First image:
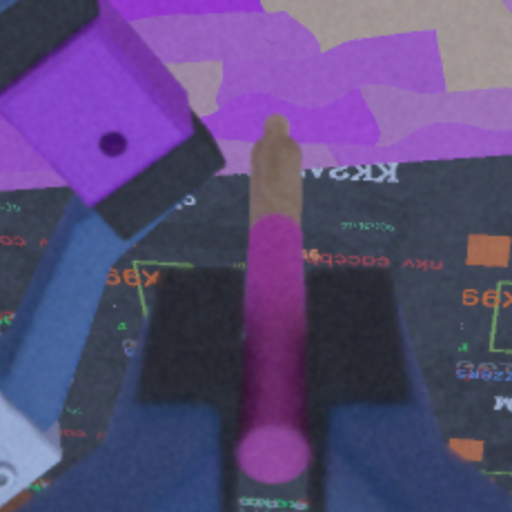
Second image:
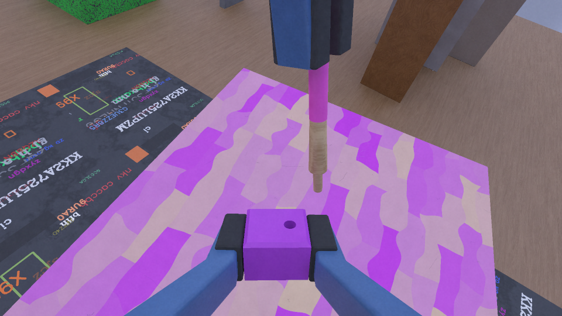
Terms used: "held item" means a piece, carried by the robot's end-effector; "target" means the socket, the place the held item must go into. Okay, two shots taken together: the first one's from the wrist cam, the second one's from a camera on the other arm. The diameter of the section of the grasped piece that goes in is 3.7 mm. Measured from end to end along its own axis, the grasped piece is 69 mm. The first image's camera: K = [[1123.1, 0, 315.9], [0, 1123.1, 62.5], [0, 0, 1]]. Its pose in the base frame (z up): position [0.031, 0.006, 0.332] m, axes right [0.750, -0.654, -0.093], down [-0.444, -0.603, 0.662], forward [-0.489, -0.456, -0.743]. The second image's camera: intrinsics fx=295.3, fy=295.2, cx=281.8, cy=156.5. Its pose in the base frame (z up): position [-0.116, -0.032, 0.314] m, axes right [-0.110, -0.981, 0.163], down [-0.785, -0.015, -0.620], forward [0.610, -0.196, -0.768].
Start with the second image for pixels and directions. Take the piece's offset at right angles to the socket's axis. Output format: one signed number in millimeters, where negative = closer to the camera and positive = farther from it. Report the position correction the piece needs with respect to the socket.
-21.5
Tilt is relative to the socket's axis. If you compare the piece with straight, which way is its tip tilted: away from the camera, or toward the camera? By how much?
Away from the camera, 6 degrees
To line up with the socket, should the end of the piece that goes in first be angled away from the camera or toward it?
toward
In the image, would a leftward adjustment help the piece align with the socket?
Yes
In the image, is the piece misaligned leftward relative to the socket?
No
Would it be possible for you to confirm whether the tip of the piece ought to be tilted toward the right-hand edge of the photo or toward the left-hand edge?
It ought to be tilted toward the left-hand edge.
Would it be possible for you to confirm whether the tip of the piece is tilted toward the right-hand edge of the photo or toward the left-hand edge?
It is tilted toward the right-hand edge.
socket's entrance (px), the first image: (113, 144)
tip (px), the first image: (276, 124)
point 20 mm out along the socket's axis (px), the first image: (112, 215)
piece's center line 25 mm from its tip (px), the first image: (275, 209)
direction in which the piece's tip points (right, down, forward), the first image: [-0.03, -0.37, 0.93]
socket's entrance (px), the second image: (289, 224)
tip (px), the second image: (317, 189)
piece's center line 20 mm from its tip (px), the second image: (317, 147)
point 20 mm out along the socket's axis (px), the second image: (292, 174)
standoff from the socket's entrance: 0.4 mm
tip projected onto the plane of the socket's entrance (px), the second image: (317, 190)
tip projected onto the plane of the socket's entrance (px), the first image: (276, 123)
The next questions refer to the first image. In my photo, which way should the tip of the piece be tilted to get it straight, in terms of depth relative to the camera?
Toward the camera
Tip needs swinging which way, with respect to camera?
Toward the camera.
